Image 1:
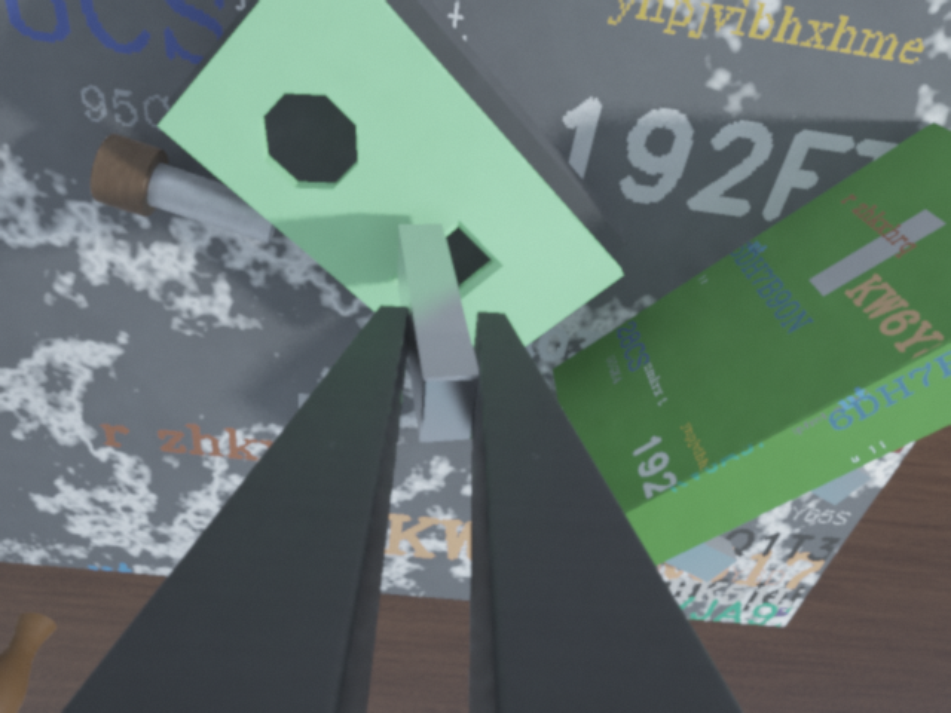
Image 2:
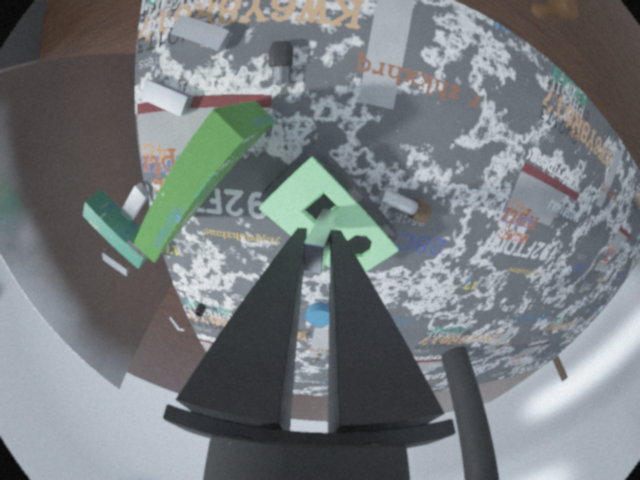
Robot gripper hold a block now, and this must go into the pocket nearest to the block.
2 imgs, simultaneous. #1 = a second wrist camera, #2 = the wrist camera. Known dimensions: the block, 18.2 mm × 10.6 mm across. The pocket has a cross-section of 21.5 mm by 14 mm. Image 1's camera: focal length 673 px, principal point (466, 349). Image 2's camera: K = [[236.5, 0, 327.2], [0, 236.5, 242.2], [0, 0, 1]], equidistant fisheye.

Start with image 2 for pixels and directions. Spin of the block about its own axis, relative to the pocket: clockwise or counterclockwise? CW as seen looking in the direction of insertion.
Counterclockwise
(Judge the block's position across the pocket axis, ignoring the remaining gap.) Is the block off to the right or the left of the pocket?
It's off to the right.
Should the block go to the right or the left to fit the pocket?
It should go to the left.
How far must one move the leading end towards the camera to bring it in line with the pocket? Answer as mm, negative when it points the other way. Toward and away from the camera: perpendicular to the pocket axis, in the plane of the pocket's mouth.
7.3
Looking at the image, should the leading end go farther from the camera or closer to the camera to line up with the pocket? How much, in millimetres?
Closer, 7.3 mm
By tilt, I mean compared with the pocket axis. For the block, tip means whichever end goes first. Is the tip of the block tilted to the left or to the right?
The tip is tilted to the right.
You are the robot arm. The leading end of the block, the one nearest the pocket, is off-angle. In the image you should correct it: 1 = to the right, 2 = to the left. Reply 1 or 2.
2
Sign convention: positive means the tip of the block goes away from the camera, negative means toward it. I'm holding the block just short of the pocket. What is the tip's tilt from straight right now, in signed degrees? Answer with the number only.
7
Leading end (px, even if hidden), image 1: (418, 254)
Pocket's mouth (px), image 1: (446, 272)
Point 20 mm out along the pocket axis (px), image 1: (444, 312)
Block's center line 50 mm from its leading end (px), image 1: (446, 397)
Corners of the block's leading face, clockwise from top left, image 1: (400, 224), (439, 224), (436, 281), (399, 282)
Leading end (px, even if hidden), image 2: (329, 220)
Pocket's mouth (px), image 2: (320, 209)
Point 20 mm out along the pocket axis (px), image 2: (319, 222)
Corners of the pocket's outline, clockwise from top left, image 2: (303, 211), (324, 193), (337, 206), (316, 223)
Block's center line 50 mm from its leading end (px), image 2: (314, 255)
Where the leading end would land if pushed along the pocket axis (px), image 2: (329, 217)
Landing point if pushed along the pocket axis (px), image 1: (419, 246)
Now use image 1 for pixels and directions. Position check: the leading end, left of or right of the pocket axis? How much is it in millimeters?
Left, 7.4 mm
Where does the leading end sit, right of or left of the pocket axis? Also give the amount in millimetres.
Left, 7.4 mm
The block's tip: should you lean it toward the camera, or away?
away
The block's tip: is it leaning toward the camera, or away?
toward
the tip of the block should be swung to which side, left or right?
right
